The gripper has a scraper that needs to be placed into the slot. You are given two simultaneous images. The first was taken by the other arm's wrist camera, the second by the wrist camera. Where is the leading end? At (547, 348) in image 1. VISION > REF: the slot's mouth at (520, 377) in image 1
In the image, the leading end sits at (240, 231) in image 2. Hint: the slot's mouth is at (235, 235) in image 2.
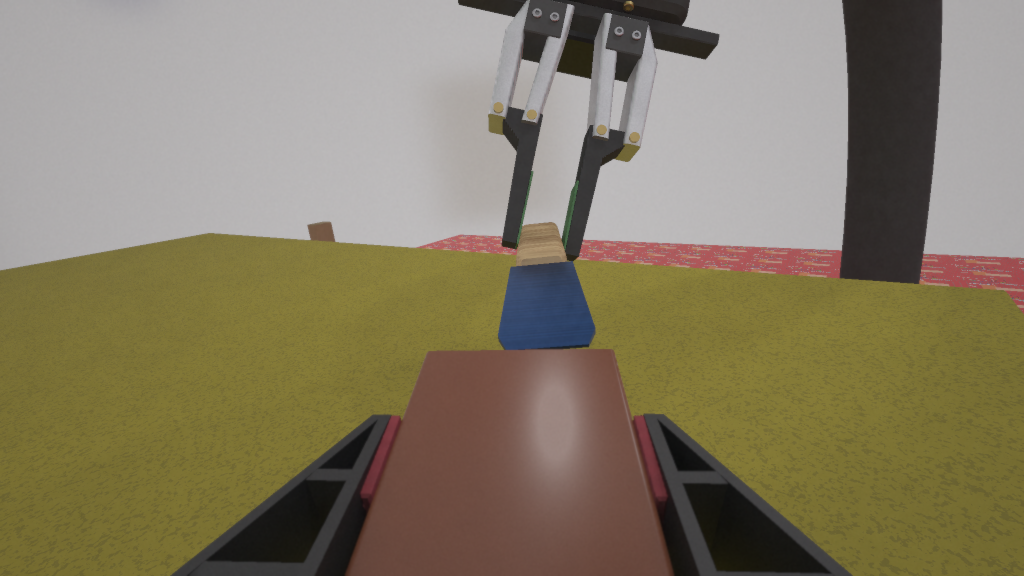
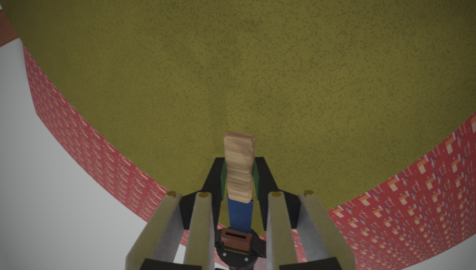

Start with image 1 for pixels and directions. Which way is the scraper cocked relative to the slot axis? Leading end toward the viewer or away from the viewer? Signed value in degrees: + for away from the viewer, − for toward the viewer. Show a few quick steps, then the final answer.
Leading end at (547, 348)
50 mm back along its center line: (542, 282)
If it were straight, that would be at (543, 258)
The difference has a component of 23.5 px away from the viewer
At about 2.78 px/mm, that's 23.5 / 2.78 = 8.5 mm
Its back end leans asin(8.5 / 50) = 10° that way, so its leading end points toward the viewer
Answer: -10

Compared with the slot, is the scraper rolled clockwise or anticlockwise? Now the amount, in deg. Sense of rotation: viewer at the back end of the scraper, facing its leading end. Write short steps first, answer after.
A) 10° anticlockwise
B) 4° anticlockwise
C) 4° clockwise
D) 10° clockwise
Across its leading end, its midline runs from (506, 352) to (588, 345)
Matched to the slot, that would run from (506, 349) to (588, 348)
So it's rolled about 4° clockwise
Answer: C

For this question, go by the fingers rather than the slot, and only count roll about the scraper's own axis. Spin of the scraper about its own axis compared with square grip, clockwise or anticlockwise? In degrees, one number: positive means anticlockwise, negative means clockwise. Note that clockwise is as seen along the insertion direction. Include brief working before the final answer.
Across its leading end, its midline runs from (506, 352) to (588, 345)
Square in the fingers, that would run from (507, 340) to (587, 357)
So it's rolled about 18° clockwise
Answer: -18

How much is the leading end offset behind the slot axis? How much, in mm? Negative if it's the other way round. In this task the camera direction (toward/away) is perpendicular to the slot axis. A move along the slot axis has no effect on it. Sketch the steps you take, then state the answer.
Image 1: leading end at (547, 348), slot at (520, 377)
Image 2: leading end at (240, 231), slot at (235, 235)
Let g be the gap along the axis, d the offset away from image 1's camera, and s the offset to the right in image 1
s ≈ 5.6 mm
In image 1 it looks 6.4 mm out along the axis: 0.63 g - 0.78 d + 0.04 s = 6.4
In image 2 it looks 3.2 mm out along the axis: 0.24 g + 0.88 d - 0.42 s = 3.2
Solving: g = 13.2 mm, d = 2.7 mm
Answer: +2.7

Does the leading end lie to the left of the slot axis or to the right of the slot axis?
right

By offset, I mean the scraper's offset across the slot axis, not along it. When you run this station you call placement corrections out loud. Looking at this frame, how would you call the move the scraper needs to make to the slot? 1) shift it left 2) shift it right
1
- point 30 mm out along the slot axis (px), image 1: (524, 301)
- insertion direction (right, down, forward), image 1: [-0.05, 0.46, -0.88]
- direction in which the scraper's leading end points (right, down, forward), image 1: [-0.05, 0.31, -0.95]
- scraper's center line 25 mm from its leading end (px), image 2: (240, 221)
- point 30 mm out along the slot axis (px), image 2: (234, 229)
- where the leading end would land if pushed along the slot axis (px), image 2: (240, 234)
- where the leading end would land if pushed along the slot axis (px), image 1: (549, 388)

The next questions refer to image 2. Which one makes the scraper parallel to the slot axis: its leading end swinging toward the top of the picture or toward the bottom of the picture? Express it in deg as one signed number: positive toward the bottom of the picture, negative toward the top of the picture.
-10

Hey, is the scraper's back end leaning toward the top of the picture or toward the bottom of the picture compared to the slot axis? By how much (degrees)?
10° up
